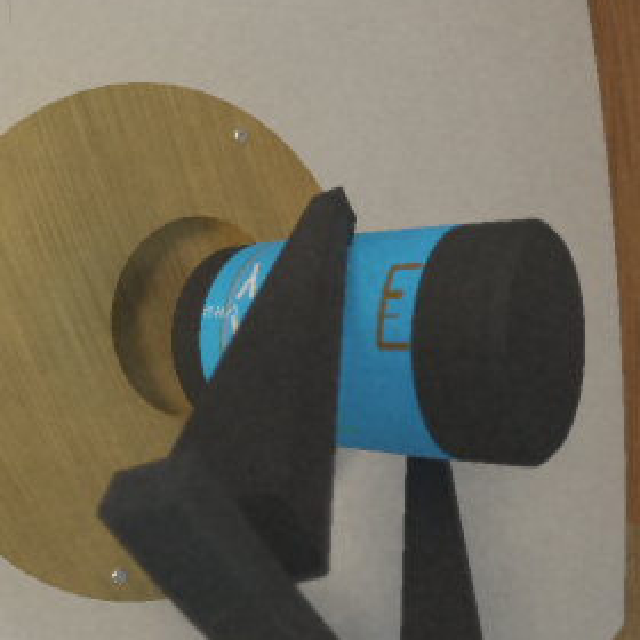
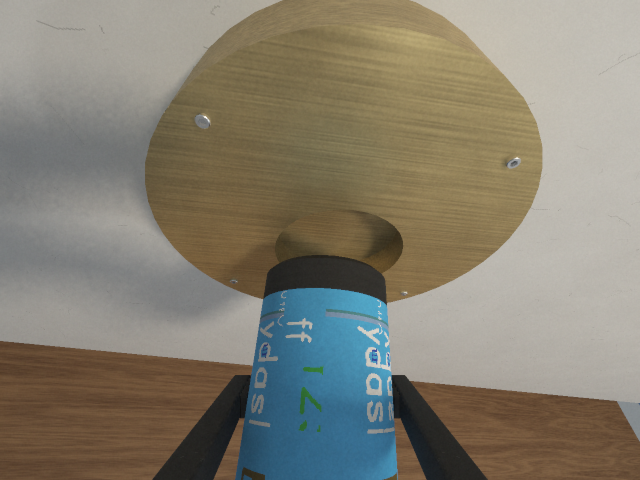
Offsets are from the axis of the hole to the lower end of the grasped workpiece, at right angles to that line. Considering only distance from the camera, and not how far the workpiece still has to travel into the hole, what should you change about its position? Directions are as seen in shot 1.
Move it closer to the camera
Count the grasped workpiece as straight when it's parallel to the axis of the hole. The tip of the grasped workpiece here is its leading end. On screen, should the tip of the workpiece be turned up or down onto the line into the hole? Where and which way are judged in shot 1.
up
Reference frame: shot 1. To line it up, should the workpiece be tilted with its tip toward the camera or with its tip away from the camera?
Tilt it 9° with its tip away from the camera.
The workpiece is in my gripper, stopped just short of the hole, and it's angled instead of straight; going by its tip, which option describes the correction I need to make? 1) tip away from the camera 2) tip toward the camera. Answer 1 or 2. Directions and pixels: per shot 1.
1
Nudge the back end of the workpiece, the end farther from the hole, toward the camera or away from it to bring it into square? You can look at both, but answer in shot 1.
Toward the camera
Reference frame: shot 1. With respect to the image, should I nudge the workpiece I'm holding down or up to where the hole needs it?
up
